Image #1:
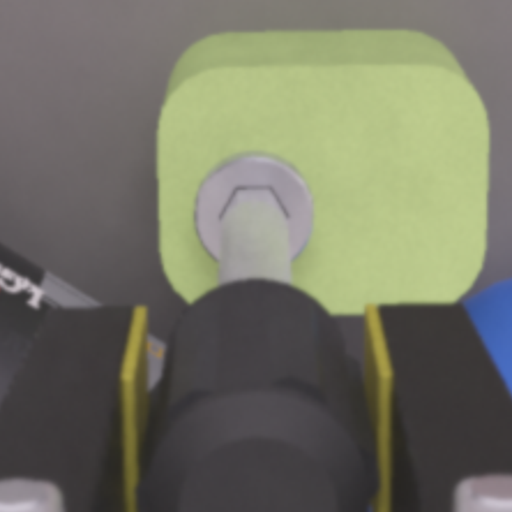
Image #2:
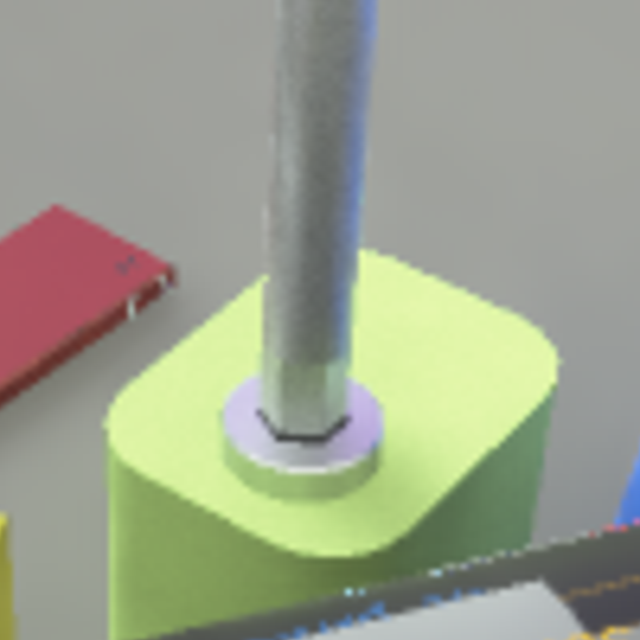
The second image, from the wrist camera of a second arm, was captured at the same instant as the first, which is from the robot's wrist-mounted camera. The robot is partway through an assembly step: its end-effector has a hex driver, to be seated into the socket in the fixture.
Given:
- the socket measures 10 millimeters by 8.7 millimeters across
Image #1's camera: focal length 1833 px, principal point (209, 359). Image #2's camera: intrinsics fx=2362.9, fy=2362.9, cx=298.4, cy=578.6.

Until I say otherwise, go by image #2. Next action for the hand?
It's lined up and straight, so slide it straight in.
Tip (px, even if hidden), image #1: (254, 216)
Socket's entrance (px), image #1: (254, 217)
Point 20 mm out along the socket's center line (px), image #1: (254, 254)
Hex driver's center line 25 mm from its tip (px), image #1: (254, 263)
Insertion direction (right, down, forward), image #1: [0.02, -0.32, 0.95]
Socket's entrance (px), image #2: (303, 415)
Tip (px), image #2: (302, 413)
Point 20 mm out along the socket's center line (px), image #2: (313, 259)
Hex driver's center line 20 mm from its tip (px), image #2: (311, 256)
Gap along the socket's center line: 0 mm
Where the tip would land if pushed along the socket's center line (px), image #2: (302, 414)
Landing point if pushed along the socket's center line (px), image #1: (254, 215)
